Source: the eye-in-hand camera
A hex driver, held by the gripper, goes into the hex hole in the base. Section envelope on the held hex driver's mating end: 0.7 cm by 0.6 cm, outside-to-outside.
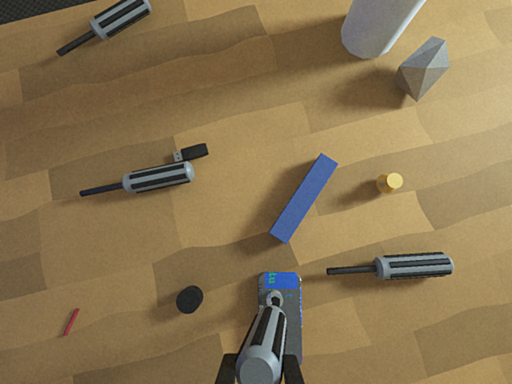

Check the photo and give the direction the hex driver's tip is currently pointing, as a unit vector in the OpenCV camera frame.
[0.16, 0.14, 0.98]
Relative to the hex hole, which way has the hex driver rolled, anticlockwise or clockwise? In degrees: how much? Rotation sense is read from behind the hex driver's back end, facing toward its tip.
Can't tell exactly from this view: probably between 11° clockwise and 22° anticlockwise. I'd look again from closer, or from another side.
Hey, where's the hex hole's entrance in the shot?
[274, 300]
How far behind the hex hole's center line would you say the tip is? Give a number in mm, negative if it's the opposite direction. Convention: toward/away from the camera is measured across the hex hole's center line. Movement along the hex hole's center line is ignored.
-1.2
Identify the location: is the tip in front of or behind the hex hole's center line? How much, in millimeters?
1.2 mm in front
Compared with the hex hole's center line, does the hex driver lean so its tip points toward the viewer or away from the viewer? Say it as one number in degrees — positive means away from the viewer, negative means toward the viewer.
2
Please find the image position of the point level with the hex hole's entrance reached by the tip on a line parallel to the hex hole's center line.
[276, 298]
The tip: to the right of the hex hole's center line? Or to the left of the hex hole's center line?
Right
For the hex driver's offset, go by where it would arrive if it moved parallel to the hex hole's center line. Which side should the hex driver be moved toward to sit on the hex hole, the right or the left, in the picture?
left
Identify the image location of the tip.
[276, 300]
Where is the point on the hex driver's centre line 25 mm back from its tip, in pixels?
[274, 309]
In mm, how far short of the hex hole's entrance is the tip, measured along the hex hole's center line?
Hard to tell from this far: probably 0 to 23 mm. A closer look would help.
